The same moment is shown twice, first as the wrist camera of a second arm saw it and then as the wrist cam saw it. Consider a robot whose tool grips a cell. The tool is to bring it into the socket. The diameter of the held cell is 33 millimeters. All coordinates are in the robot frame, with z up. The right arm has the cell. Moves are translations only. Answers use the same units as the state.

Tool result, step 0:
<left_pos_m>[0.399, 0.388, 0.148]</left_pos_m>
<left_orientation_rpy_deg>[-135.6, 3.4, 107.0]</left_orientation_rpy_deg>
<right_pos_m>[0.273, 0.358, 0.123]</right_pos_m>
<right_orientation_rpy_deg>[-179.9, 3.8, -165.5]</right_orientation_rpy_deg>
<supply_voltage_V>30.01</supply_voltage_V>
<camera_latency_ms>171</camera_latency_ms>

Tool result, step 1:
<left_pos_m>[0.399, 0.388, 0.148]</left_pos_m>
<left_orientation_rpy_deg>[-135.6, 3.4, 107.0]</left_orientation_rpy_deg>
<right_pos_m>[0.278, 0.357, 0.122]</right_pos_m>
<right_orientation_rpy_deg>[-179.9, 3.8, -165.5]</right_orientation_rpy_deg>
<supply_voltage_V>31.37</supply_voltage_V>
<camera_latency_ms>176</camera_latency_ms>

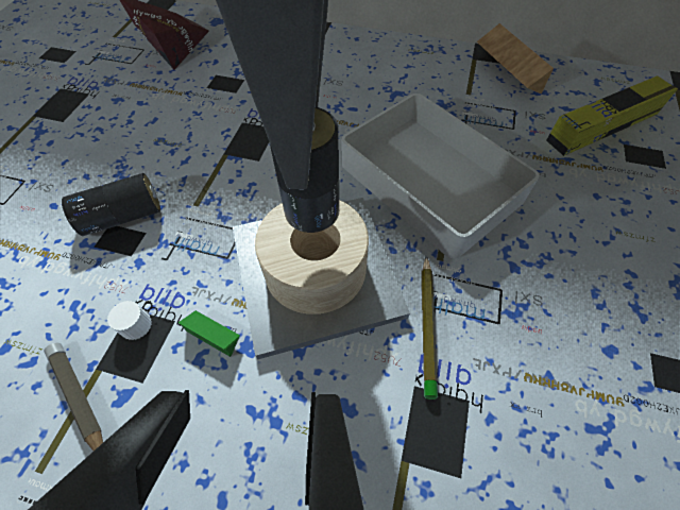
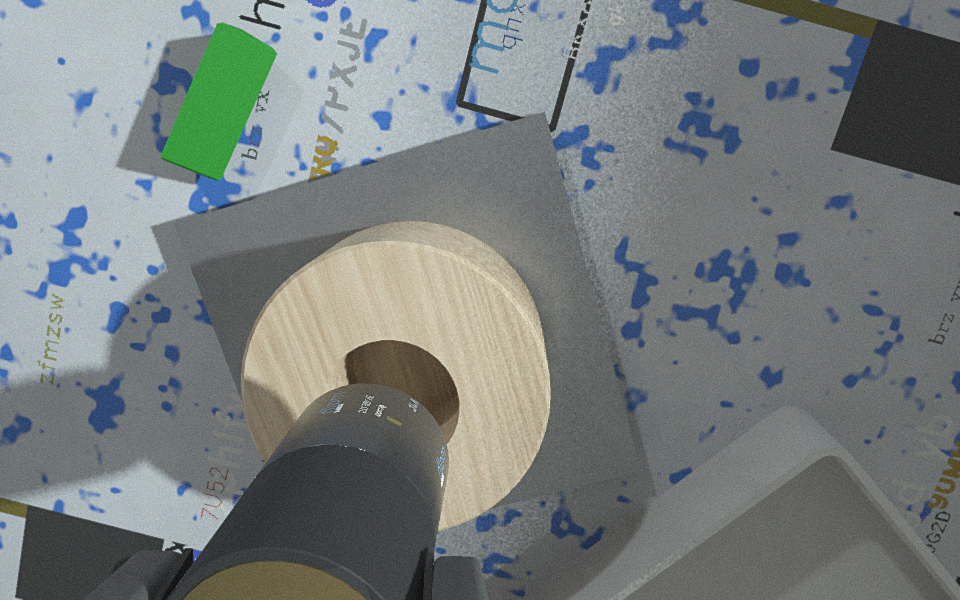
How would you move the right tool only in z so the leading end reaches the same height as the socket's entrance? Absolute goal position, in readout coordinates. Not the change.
[0.278, 0.357, 0.092]
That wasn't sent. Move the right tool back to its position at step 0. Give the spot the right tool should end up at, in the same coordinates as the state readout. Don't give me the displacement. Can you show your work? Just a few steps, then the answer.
Now at [0.278, 0.357, 0.122]
Move by [-0.005, 0.001, 0.001]
x: 0.278 - 0.005 = 0.273
y: 0.357 + 0.001 = 0.358
z: 0.122 + 0.001 = 0.123
Answer: [0.273, 0.358, 0.123]
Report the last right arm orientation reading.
[-179.9, 3.8, -165.5]
